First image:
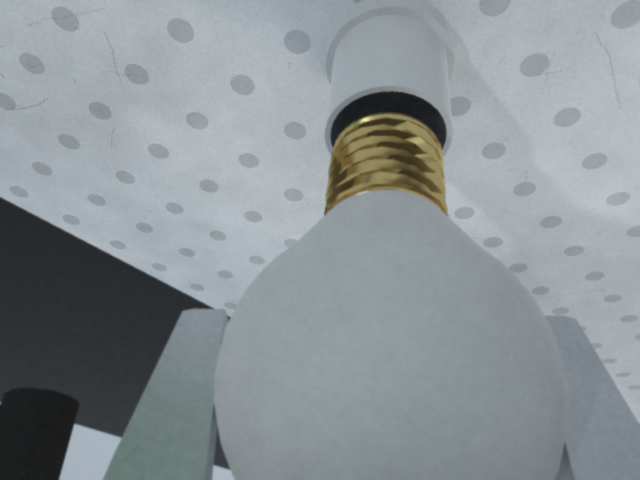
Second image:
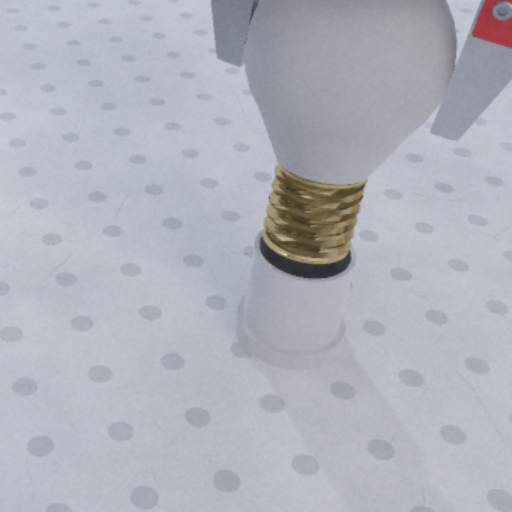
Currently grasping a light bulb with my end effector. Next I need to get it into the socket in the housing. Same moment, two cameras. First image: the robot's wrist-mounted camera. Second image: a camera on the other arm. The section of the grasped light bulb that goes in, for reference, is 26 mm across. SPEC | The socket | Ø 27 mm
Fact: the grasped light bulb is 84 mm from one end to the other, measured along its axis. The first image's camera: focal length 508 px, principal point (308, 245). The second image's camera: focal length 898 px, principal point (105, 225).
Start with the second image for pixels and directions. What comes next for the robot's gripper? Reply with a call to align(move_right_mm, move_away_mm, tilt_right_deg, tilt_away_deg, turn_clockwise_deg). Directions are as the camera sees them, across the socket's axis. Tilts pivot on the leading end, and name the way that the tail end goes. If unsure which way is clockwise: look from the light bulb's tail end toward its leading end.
align(0.4, 1.9, -1, -7, 0)
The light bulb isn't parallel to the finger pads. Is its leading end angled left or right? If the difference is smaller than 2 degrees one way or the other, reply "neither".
Right
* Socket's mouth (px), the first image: (387, 138)
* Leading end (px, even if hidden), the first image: (385, 156)
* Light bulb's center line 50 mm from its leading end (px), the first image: (383, 342)
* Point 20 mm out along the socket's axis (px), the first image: (386, 203)
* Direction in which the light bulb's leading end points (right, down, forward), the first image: [0.11, -0.75, 0.66]
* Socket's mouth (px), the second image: (305, 249)
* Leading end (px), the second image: (305, 242)
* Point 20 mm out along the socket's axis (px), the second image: (316, 193)
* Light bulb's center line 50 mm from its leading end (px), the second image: (341, 81)
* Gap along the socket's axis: 4 mm
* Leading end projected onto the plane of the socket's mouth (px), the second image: (302, 253)
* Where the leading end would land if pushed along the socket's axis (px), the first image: (386, 144)
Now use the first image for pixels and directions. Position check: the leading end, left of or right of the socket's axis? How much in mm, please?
0 mm
